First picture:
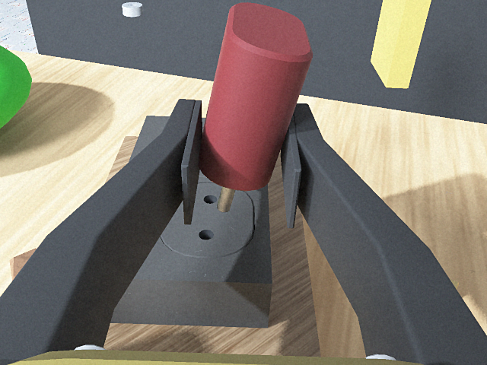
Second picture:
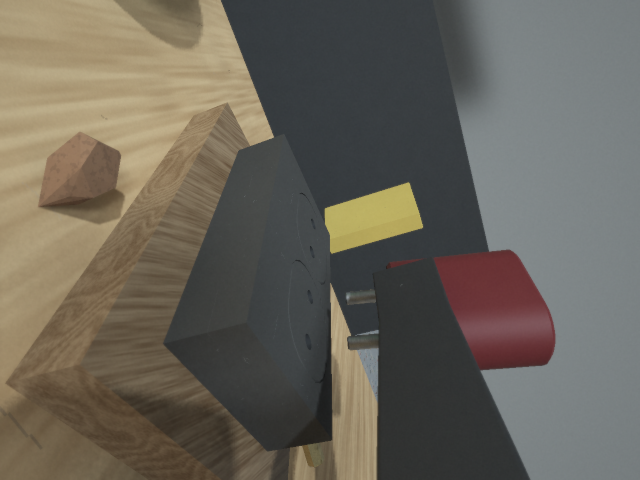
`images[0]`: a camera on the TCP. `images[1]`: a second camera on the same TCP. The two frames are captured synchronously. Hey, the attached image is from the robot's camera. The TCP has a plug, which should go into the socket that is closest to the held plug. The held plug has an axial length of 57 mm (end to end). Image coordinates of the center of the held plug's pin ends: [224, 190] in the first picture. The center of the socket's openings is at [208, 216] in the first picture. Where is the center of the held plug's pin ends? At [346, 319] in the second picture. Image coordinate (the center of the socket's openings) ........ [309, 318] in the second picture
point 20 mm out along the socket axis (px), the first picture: [207, 169]
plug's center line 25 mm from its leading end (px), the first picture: [242, 127]
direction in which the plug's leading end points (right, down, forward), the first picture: [-0.24, 0.78, 0.58]
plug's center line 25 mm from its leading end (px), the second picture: [423, 312]
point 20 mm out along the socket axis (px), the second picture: [368, 303]
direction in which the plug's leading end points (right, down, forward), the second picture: [-0.99, 0.11, 0.10]
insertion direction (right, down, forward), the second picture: [-0.94, 0.27, 0.22]
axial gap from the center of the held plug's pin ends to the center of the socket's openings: 10.9 mm
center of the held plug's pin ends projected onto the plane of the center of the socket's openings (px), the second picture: [315, 327]
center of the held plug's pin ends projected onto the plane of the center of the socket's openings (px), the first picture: [224, 215]
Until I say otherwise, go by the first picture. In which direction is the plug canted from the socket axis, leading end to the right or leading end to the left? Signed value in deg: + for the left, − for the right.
12
